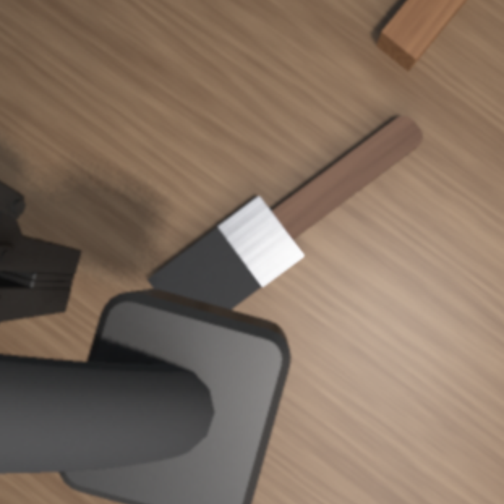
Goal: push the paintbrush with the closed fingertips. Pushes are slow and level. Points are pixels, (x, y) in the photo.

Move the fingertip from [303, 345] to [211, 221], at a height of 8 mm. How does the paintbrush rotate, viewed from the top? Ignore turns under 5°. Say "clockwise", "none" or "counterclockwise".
clockwise
